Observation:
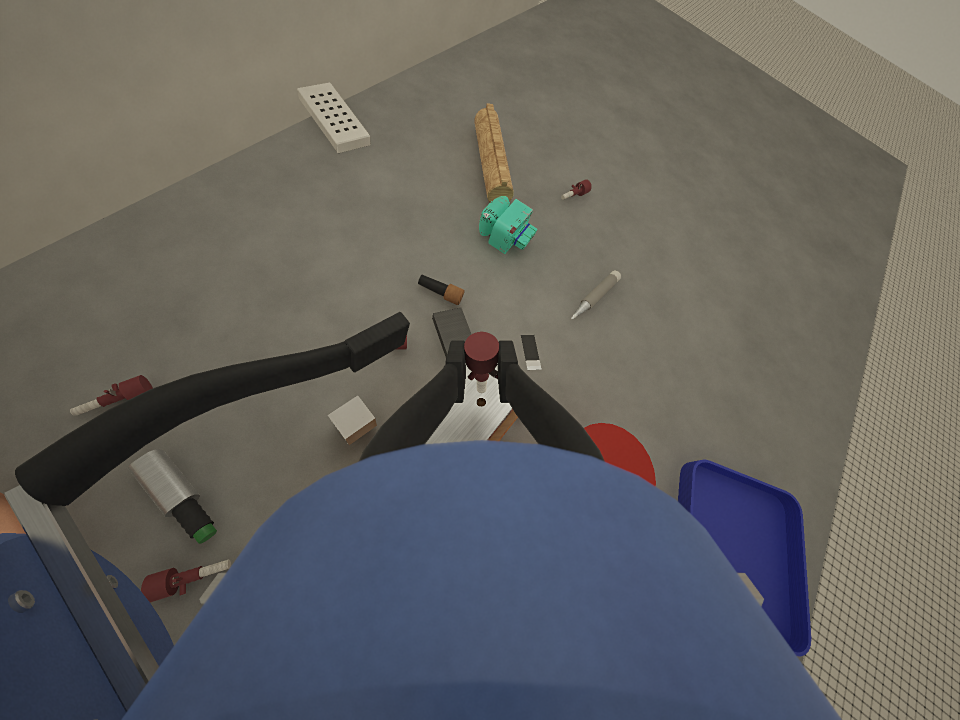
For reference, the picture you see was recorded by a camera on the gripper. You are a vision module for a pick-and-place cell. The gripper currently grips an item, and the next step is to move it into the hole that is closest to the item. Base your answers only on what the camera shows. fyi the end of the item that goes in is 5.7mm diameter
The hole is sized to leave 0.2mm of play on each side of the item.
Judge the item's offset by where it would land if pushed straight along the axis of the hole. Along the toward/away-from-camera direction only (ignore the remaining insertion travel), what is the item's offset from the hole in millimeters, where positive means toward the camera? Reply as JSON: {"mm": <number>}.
{"mm": 1}
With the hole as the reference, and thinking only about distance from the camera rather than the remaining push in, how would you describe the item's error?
Closer to the camera than the target
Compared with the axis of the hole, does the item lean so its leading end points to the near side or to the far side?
Far side
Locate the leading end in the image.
[481, 389]
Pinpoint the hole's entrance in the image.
[481, 402]
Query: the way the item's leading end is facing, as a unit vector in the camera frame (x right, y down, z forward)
[0.00, 0.51, 0.86]
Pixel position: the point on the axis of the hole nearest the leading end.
[481, 387]
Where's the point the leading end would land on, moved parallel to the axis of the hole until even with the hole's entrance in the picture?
[481, 404]
